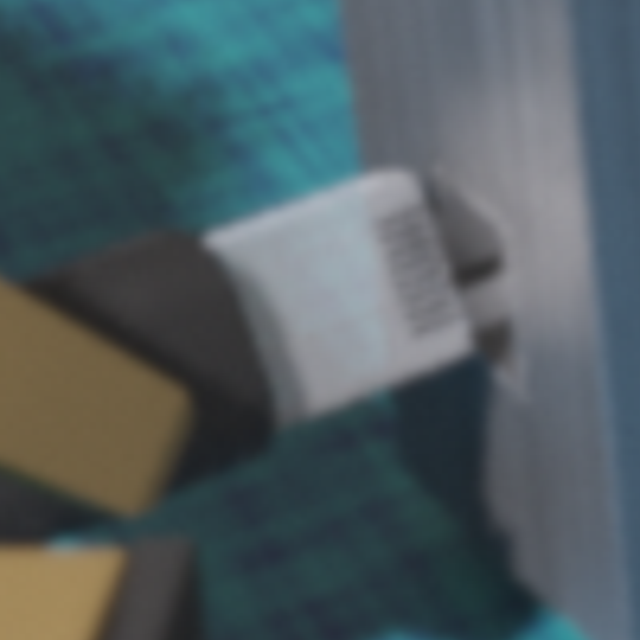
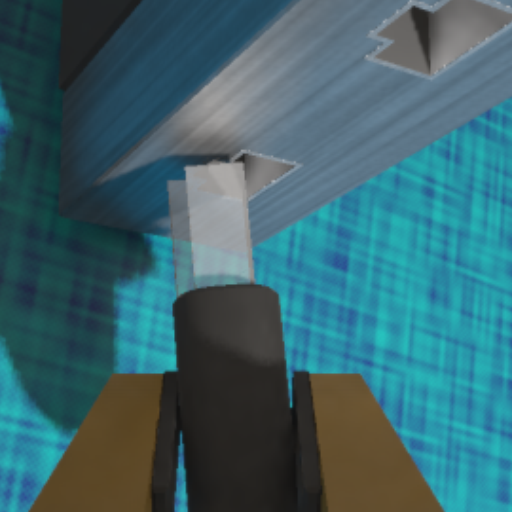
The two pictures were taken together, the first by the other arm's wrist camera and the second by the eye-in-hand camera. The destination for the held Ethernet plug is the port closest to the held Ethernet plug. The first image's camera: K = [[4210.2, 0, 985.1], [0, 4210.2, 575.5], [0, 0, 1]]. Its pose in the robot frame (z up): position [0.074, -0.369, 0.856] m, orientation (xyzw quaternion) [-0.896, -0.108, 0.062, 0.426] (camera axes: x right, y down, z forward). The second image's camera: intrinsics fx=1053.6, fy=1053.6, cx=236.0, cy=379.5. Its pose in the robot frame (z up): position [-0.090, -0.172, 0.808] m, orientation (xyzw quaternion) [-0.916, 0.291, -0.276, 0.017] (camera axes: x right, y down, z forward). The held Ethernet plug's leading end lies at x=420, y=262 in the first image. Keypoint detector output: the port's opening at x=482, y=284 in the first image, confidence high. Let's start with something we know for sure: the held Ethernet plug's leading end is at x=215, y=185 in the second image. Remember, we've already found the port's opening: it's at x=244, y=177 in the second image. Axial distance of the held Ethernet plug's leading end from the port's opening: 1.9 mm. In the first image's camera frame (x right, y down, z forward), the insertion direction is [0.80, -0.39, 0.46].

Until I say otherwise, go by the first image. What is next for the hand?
Tilt the held Ethernet plug's back end 5 degrees further from the camera, pivoting on its tip. Roll it 30 degrees clockwise, as seen from its back end. Shift the held Ethernet plug 2.7 mm toward the bottom of the picture and 3.1 mm nearer to the camera. Then slide it straight in.
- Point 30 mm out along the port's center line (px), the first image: x=47, y=467
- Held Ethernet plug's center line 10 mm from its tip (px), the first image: x=284, y=315
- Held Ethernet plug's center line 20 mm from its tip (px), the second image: x=229, y=346
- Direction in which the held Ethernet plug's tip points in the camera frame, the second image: [-0.09, -0.96, 0.25]
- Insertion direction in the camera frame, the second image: [0.00, -0.98, 0.22]
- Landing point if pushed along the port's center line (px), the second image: x=215, y=169
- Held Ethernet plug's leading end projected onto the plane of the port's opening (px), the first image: x=447, y=251
